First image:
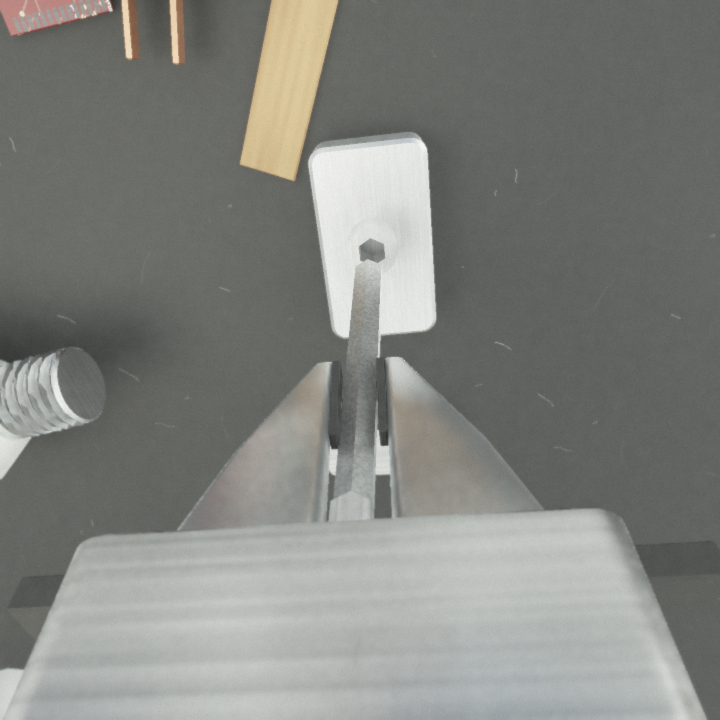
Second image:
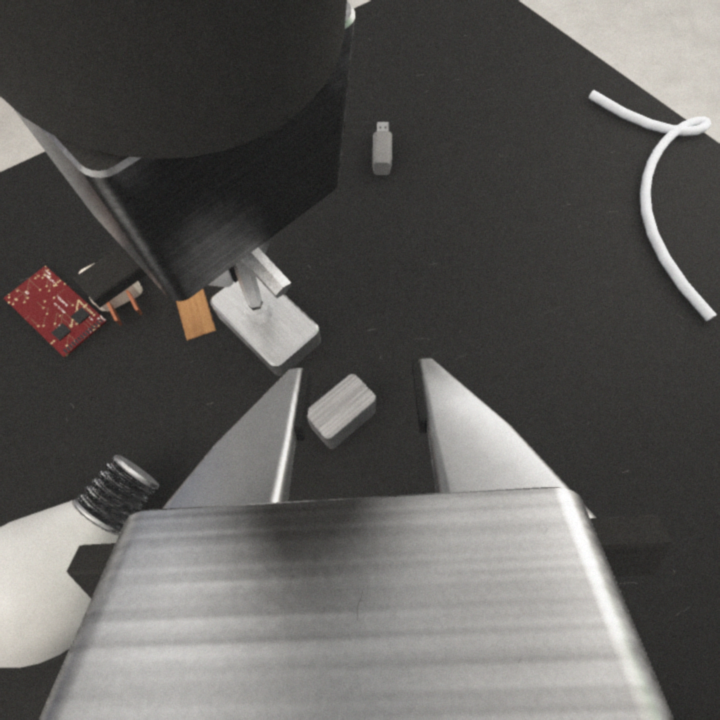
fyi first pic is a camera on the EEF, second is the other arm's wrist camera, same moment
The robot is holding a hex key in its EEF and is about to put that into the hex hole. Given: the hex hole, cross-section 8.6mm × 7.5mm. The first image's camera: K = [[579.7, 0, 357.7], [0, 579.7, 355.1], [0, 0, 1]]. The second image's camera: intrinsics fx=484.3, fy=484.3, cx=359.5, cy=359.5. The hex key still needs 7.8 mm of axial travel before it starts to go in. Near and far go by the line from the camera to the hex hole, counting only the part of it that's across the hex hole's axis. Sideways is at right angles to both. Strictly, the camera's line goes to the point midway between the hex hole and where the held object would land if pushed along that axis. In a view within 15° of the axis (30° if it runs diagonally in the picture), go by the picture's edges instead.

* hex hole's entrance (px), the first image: (371, 252)
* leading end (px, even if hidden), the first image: (369, 270)
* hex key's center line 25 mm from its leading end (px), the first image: (365, 328)
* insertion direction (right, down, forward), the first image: [0.02, -0.46, 0.89]
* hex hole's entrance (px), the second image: (255, 304)
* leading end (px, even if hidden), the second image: (254, 300)
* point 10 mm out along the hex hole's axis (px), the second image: (251, 294)
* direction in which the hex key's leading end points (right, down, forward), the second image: [-0.12, 0.18, 0.98]
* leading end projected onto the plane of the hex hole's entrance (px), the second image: (257, 308)
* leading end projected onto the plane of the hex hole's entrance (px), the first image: (369, 261)
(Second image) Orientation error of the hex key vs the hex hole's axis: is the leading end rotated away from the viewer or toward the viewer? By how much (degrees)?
away, 15°
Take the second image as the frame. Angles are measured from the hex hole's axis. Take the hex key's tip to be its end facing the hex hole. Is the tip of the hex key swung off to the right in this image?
No.
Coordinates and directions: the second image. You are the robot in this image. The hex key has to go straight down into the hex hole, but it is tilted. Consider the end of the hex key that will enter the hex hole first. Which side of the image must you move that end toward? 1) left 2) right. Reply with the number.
2
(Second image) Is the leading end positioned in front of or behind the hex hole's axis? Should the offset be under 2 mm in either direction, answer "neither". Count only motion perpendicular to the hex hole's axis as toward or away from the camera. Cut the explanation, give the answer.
in front
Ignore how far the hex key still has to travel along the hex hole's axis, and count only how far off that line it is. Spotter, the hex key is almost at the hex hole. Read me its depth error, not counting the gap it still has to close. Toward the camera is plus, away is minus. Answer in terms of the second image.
+3.0 mm
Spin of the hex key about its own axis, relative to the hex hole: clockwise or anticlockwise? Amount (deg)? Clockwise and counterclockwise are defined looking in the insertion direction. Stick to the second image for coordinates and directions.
clockwise, 1°
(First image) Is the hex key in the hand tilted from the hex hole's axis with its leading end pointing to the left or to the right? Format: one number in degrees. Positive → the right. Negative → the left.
2
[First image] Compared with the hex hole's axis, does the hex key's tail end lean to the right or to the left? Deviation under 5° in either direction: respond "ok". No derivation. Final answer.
ok
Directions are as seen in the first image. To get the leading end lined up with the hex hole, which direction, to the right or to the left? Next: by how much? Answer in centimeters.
right, 0.07 cm
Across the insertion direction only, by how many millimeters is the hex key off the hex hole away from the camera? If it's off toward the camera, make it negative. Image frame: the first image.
+2.9 mm
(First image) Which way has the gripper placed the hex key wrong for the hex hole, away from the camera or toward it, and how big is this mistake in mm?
Away from the camera, 2.9 mm.
